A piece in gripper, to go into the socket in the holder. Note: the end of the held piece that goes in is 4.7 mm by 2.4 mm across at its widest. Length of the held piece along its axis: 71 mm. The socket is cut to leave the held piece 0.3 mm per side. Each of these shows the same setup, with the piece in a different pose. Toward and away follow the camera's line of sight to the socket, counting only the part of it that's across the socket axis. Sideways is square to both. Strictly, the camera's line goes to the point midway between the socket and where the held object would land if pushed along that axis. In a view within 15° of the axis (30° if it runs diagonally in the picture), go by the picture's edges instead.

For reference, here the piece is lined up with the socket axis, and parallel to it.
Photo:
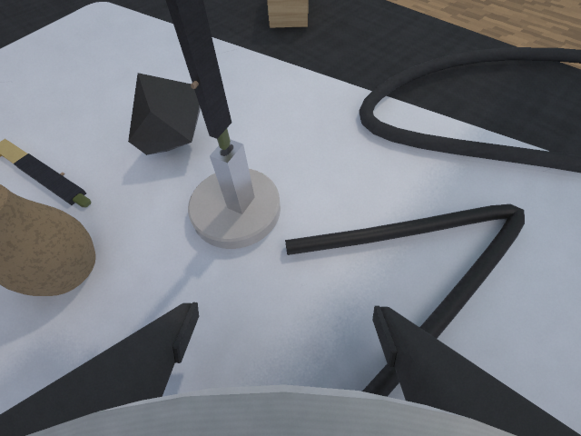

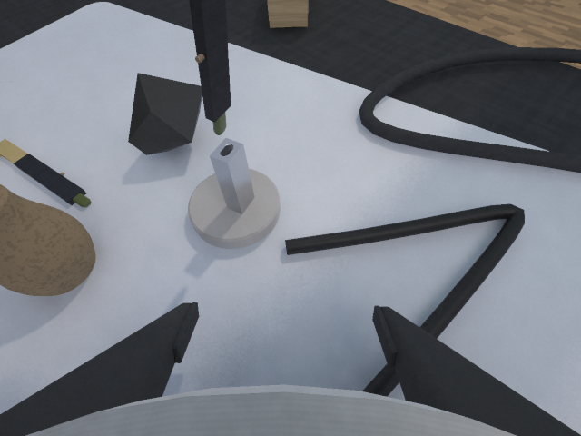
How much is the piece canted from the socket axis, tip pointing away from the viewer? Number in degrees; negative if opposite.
4
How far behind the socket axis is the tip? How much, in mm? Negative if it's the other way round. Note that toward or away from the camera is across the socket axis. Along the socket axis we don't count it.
-3.4
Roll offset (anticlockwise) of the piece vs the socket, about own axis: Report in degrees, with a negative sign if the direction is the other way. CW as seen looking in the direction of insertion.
0

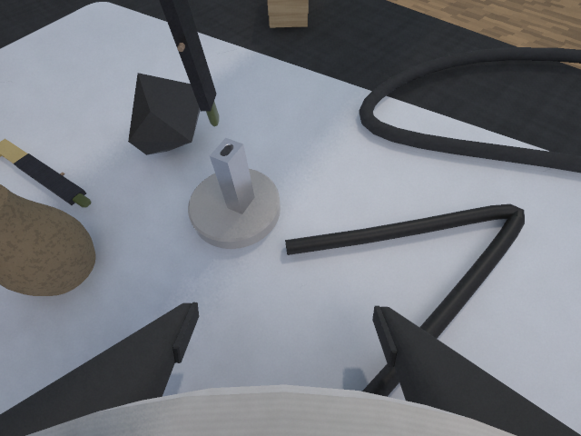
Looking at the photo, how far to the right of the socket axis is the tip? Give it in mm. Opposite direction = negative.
-0.9
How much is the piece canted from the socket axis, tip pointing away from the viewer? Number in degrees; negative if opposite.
-2
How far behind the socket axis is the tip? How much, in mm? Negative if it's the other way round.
1.0
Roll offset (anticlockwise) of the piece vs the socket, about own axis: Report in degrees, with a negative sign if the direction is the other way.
24

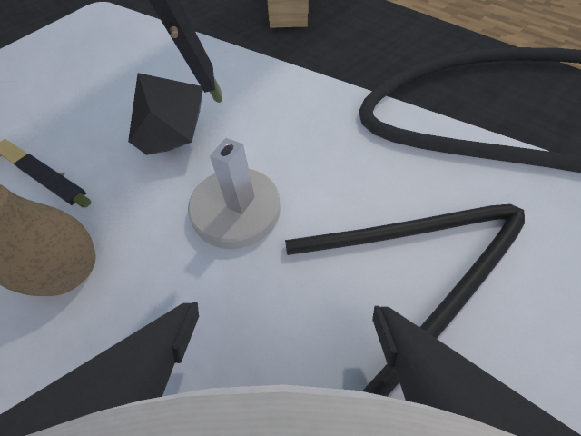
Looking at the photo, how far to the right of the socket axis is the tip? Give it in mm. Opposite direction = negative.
1.9
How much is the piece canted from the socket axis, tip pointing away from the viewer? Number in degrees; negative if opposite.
11
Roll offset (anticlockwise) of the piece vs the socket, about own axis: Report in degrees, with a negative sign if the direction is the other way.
36

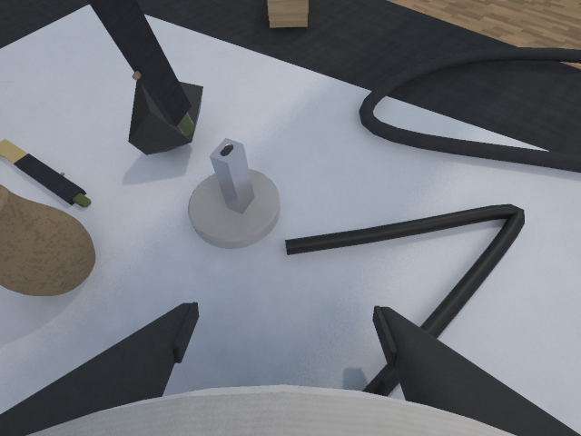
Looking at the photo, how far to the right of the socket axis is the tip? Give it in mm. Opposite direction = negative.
-9.2
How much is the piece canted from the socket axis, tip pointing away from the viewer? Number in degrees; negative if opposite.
8
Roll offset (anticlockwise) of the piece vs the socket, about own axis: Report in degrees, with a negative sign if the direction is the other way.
1

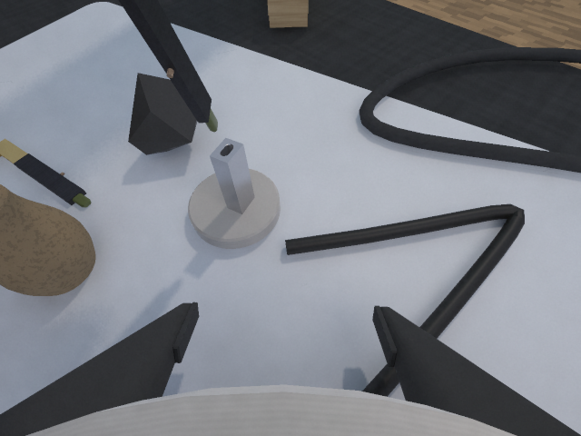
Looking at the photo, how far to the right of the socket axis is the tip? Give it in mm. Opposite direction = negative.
-1.6
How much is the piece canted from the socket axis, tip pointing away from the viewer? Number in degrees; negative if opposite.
8
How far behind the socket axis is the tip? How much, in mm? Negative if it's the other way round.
-0.1
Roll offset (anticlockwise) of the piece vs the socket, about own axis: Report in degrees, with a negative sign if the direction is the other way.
26

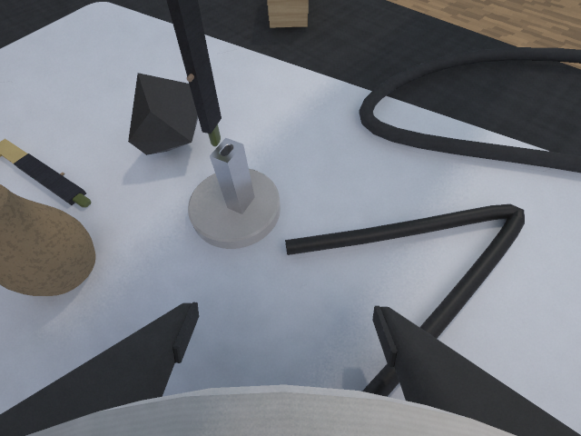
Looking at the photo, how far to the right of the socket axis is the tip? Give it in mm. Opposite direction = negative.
-2.6
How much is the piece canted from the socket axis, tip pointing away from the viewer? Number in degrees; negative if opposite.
-3
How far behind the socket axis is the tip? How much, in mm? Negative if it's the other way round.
2.8
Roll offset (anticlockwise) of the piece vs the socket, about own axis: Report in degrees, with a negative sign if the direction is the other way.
11

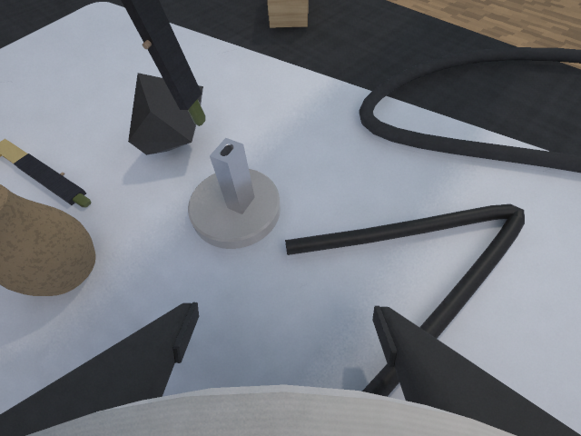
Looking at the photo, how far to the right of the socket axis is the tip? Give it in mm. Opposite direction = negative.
-5.0
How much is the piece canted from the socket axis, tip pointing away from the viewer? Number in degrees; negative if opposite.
-9
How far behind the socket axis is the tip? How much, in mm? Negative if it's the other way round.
2.5
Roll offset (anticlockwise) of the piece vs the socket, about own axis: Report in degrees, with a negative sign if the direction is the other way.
8
